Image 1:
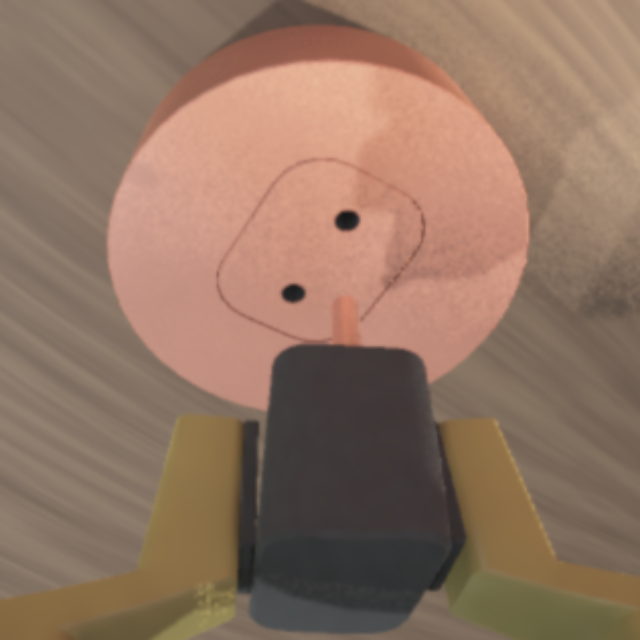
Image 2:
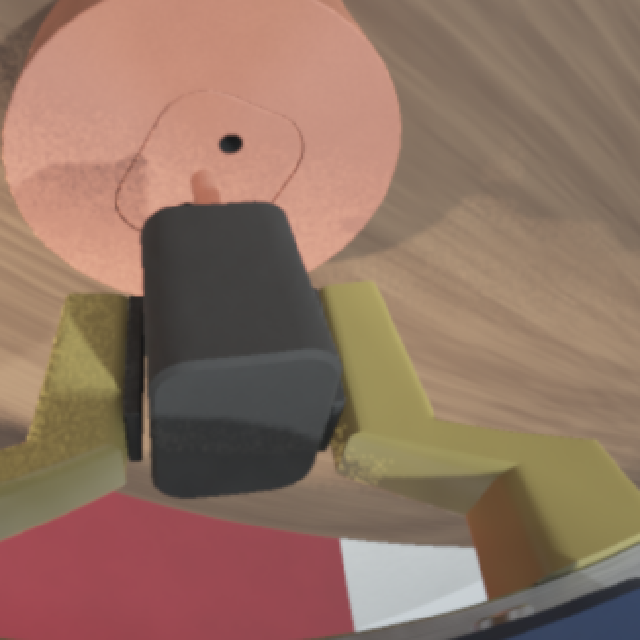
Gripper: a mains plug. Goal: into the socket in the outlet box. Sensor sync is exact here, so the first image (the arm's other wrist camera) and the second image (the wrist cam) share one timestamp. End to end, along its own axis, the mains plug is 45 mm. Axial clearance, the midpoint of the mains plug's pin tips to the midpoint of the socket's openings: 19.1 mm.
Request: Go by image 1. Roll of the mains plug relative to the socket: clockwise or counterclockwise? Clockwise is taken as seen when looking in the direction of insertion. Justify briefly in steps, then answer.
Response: Across its tip, its midline runs from (325, 344) to (350, 345)
Matched to the socket, that would run from (327, 340) to (348, 349)
So it's rolled about 26° counterclockwise
Final answer: Counterclockwise
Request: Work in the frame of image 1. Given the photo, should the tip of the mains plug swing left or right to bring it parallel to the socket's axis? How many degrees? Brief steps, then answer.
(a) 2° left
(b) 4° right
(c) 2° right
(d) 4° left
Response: Tip at (337, 345)
30 mm back along its center line: (340, 495)
If it were straight, that would be at (354, 487)
The difference has a component of 14.9 px left
At about 7.49 px/mm, that's 14.9 / 7.49 = 2.0 mm
Its rear end leans asin(2.0 / 30) = 4° that way, so its tip points right
Final answer: d
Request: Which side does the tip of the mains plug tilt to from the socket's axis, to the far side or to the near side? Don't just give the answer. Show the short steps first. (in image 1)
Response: If it were straight, the mains plug would be seen about 42° from end-on
It's seen about 45° from end-on
Its rear end leans 45 - 42 = 3° to the far side, so its tip points to the near side
Final answer: Near side
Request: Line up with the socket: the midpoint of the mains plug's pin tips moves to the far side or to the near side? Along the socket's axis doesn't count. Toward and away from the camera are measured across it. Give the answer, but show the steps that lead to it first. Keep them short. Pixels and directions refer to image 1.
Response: Image 1: tip at (337, 345), socket at (319, 258)
Image 2: tip at (201, 223), socket at (208, 178)
Let g be the gap along the axis, d the offset away from image 1's camera, and s the offset to the right in image 1
s ≈ 1.4 mm
In image 1 it looks 15.0 mm out along the axis: 0.56 g + 0.83 d - 0.01 s = 15.0
In image 2 it looks 7.8 mm out along the axis: 0.62 g - 0.78 d + 0.07 s = 7.8
Solving: g = 19.0 mm, d = 5.3 mm
Final answer: Near side
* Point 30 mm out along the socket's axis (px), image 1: (331, 367)
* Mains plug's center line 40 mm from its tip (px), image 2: (234, 408)
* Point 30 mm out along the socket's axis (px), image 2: (219, 286)
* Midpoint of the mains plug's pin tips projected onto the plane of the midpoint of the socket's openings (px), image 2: (196, 159)
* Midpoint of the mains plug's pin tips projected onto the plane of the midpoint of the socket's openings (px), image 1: (329, 279)
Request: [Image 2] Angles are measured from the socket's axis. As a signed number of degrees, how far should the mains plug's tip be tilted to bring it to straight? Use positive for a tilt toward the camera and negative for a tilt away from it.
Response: +4°
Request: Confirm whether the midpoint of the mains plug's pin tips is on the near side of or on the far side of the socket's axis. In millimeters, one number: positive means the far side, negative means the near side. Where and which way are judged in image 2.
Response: -5.1
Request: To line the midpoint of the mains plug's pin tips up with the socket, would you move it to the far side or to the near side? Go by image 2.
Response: Far side
